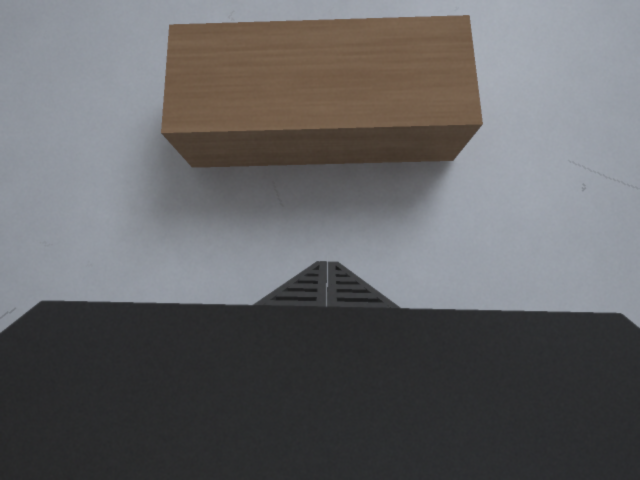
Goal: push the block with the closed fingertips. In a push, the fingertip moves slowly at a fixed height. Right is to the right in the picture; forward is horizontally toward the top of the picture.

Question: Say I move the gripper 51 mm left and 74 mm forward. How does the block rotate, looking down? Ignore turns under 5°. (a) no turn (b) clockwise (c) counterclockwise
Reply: b
